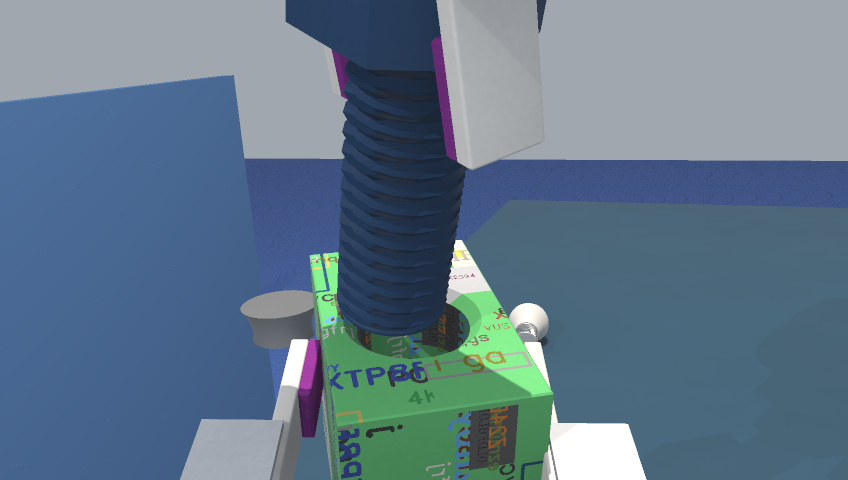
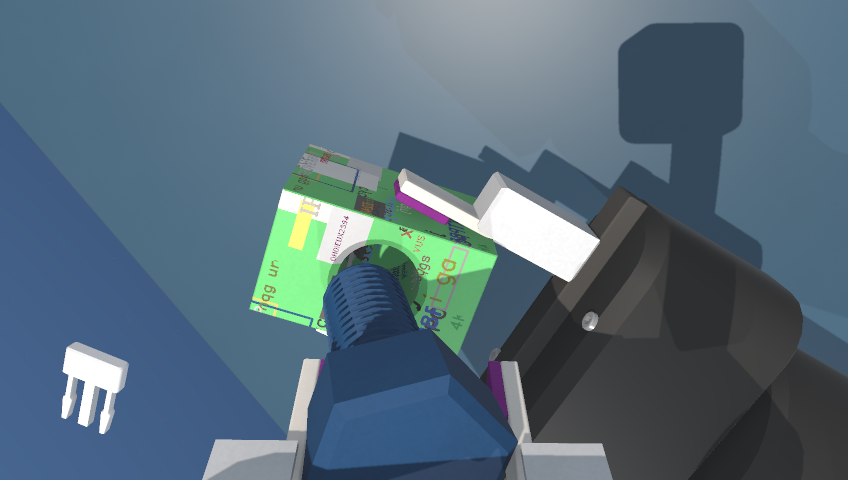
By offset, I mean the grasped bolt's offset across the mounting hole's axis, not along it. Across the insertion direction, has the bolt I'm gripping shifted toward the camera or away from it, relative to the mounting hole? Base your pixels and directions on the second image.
It has shifted away from the camera.
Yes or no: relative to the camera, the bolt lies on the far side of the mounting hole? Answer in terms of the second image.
Yes
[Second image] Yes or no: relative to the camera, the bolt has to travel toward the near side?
Yes
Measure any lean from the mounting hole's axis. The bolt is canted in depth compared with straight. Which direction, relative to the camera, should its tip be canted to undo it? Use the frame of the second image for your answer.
Toward the camera
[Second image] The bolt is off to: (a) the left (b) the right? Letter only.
a
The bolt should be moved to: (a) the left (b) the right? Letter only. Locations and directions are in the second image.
b
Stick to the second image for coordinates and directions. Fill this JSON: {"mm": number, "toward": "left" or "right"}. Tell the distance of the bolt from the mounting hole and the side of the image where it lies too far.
{"mm": 2.9, "toward": "left"}
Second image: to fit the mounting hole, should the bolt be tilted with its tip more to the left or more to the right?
right
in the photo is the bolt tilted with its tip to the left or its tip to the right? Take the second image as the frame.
left
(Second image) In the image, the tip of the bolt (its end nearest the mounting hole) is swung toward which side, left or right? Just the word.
left
